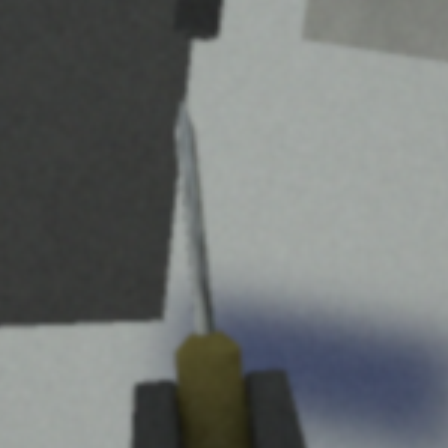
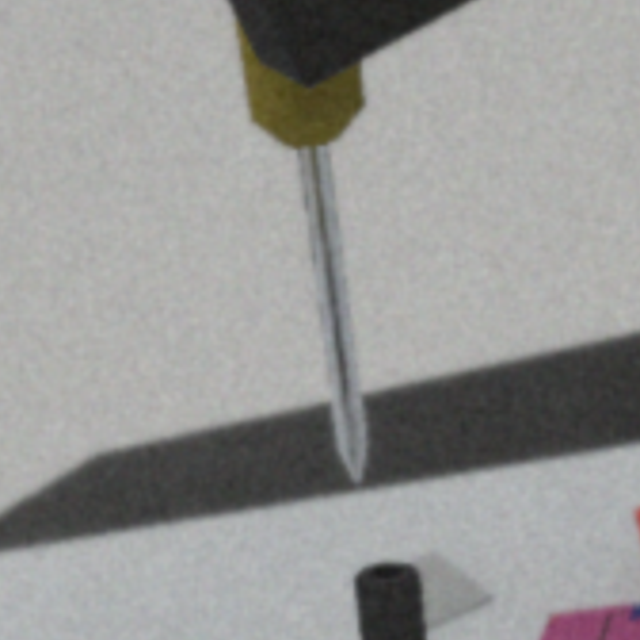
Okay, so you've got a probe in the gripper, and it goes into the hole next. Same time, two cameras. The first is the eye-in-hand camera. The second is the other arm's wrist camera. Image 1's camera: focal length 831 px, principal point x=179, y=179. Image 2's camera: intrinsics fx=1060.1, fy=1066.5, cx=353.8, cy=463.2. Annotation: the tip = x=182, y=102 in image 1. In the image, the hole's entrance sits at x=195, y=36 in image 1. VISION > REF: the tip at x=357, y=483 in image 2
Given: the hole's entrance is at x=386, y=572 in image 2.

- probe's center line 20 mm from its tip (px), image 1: x=200, y=278
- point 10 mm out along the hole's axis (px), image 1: x=183, y=125
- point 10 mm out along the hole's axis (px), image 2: x=374, y=450
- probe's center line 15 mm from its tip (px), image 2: x=333, y=301
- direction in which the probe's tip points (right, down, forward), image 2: [0.12, 0.87, 0.48]
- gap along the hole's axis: 7 mm
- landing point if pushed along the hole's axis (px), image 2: x=367, y=570
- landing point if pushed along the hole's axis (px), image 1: x=190, y=38

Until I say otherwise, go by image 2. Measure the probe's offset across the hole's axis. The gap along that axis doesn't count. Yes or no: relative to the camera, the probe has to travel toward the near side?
Yes

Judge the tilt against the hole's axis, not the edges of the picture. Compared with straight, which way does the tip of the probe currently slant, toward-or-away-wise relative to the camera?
Away from the camera

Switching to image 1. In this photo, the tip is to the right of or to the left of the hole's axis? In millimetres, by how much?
0 mm
